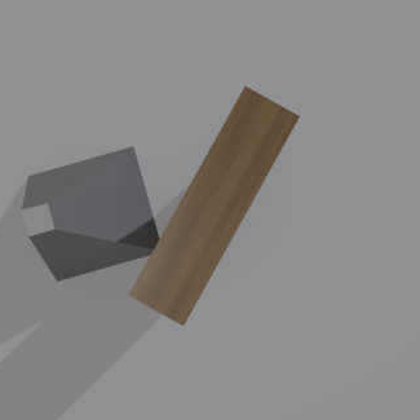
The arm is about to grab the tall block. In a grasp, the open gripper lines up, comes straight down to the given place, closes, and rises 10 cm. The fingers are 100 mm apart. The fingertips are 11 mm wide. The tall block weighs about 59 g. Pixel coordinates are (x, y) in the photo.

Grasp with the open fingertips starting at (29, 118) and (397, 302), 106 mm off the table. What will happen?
The fingers miss it, and close on air.
